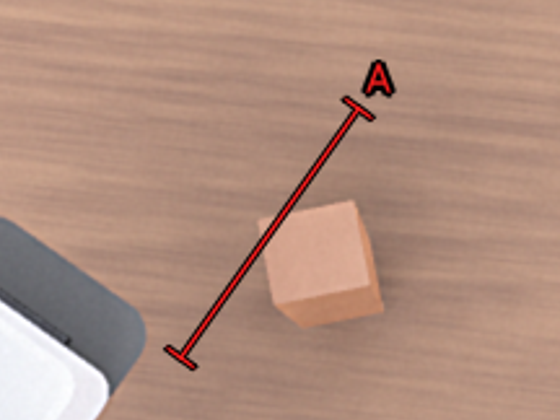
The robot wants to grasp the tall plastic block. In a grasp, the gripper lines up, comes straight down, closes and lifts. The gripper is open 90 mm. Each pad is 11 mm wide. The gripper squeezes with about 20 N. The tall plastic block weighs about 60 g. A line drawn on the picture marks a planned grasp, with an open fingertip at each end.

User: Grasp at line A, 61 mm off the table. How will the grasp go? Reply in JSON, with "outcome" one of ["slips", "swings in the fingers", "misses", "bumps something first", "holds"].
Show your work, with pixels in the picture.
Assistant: Open fingertips: [180, 357] and [358, 108]
Way in: clear.
The fingers overlap it by 44 mm from their tips.
They meet a corner or a slope.
That's too steep for friction to hold.
Answer: {"outcome": "slips"}
